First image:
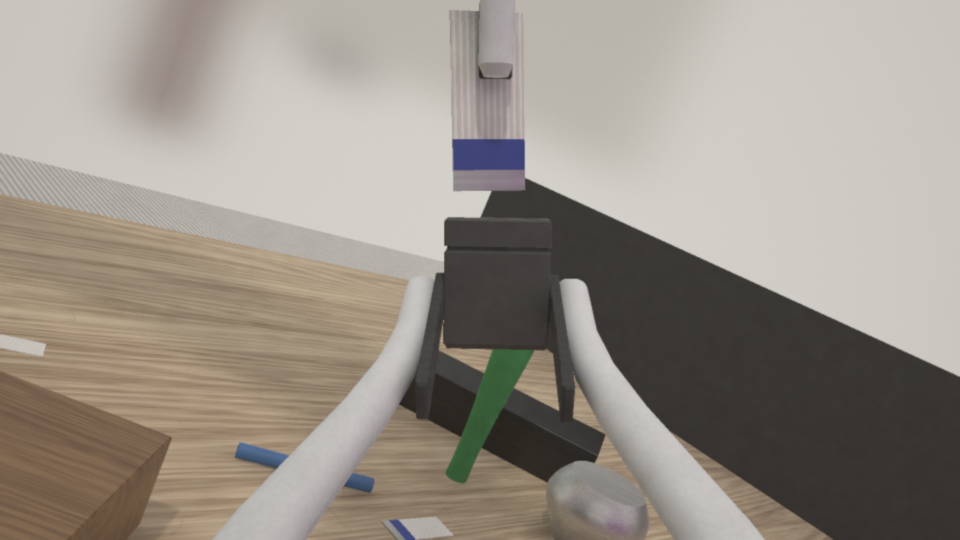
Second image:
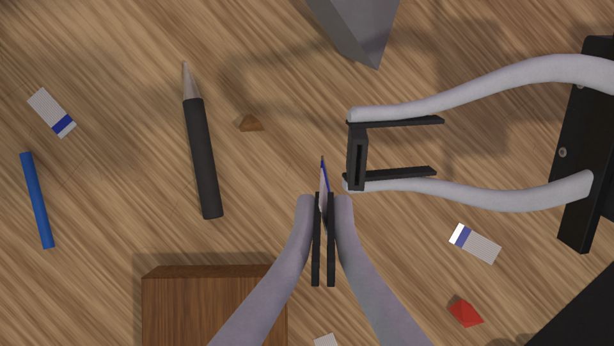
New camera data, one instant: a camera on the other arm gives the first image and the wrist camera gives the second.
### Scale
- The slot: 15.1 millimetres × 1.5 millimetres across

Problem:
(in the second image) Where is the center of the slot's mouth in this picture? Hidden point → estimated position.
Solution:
(358, 165)
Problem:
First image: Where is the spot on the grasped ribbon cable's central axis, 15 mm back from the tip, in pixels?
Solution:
(488, 112)
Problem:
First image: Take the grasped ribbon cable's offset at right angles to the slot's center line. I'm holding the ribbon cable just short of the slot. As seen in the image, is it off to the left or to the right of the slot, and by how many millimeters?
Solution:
To the left, 2 mm
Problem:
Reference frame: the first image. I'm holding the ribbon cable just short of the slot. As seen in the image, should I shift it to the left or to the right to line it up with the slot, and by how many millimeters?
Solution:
To the right, 2 mm
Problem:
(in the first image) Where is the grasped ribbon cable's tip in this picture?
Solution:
(489, 190)
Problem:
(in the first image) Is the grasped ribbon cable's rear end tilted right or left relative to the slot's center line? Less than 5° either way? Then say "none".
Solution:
none
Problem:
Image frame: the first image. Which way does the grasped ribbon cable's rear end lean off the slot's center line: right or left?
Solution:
left
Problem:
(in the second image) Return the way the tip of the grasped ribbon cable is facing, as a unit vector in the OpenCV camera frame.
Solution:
[0.05, -0.43, 0.90]
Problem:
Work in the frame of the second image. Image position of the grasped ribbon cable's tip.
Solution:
(326, 174)
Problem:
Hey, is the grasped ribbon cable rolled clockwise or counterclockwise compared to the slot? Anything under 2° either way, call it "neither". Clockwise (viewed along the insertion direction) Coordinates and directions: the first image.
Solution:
counterclockwise
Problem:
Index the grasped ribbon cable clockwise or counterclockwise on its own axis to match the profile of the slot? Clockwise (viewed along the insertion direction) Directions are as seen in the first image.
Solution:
clockwise
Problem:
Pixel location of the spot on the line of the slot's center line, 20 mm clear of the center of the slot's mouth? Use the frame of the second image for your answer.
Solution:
(361, 190)
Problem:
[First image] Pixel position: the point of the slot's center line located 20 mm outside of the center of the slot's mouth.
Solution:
(500, 106)
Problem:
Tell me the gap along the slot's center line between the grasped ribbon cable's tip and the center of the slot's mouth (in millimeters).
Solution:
5
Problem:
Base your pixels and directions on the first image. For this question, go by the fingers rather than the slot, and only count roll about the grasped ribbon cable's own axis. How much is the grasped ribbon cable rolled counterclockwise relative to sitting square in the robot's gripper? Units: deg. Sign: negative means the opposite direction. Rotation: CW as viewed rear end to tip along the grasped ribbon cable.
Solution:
13
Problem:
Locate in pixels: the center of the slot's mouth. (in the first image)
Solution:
(498, 218)
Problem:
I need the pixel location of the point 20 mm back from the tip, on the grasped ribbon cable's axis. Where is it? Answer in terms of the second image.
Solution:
(325, 203)
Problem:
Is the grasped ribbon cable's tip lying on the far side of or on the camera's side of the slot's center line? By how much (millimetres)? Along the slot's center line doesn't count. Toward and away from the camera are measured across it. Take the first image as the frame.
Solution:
11 mm to the far side
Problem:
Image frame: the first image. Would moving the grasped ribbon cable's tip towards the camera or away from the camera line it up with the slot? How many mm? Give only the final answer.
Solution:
11 mm towards
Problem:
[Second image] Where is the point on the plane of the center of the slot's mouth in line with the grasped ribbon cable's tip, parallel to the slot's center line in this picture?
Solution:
(326, 169)
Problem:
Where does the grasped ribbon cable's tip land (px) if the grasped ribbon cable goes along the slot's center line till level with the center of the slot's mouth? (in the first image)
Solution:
(489, 215)
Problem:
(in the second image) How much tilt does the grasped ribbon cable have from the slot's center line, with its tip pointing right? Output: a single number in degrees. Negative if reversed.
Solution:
1
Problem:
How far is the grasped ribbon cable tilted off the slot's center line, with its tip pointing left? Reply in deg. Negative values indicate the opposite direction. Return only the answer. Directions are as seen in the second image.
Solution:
-1
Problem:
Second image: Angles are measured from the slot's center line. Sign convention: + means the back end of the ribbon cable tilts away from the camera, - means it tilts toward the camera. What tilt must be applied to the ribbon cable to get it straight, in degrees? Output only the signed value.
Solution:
-2
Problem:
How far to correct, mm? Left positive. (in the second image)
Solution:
-11 mm
